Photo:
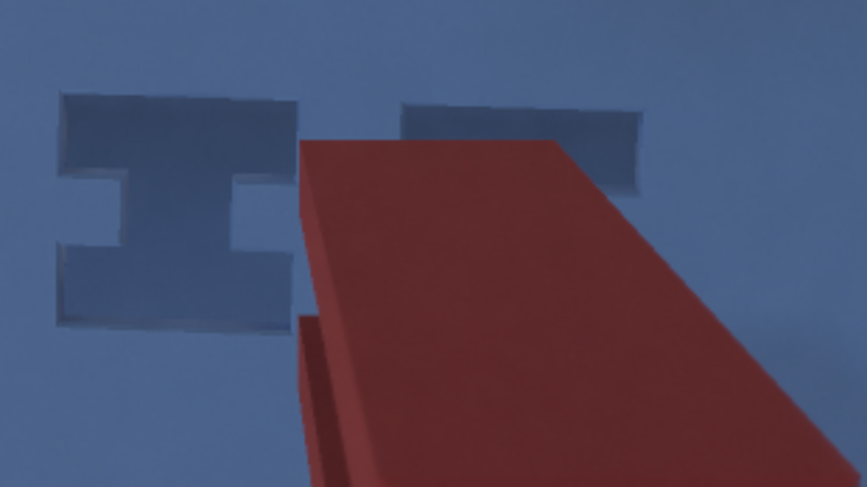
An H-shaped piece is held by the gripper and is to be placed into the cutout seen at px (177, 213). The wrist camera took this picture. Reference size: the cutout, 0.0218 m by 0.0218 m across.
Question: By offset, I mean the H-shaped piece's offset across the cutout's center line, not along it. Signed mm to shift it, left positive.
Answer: 22.0 mm
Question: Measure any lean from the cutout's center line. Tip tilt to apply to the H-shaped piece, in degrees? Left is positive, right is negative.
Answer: -3°
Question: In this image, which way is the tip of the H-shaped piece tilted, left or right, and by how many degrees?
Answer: Left, 3 degrees
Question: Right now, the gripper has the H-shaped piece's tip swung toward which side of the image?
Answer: Left
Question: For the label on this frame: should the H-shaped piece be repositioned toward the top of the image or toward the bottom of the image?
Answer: Bottom
